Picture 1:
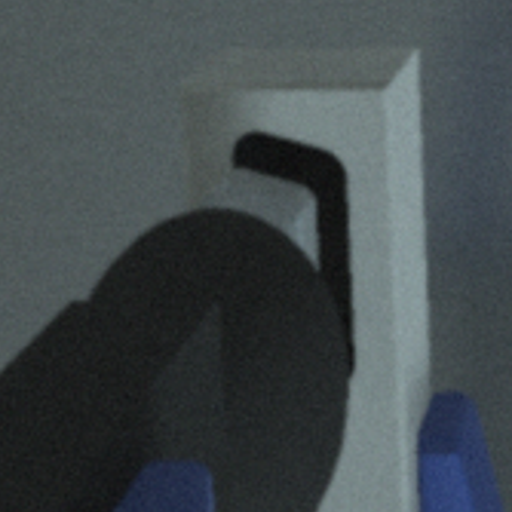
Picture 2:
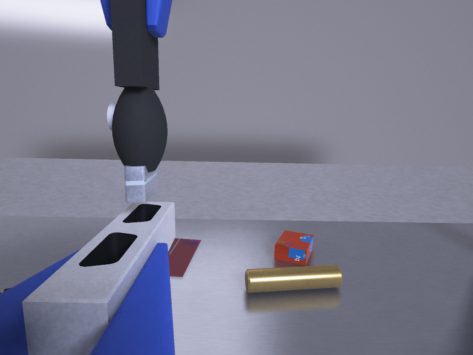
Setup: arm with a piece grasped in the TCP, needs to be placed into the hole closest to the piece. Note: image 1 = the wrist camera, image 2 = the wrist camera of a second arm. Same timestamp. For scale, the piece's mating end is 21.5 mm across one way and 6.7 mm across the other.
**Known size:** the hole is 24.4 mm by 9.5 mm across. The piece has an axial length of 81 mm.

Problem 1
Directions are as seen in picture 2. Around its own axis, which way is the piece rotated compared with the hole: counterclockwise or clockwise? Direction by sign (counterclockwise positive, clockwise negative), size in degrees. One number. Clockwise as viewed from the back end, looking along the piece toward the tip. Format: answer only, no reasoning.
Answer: 0
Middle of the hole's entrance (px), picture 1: (294,271)
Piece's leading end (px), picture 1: (279,293)
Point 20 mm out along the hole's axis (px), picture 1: (244,347)
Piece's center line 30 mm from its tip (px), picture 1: (192,424)
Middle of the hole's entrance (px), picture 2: (144,212)
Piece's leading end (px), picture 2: (143,196)
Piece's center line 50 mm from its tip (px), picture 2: (138,57)
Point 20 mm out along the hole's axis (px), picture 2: (142,160)
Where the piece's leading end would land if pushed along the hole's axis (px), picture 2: (144,212)
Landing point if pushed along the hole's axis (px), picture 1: (294,271)
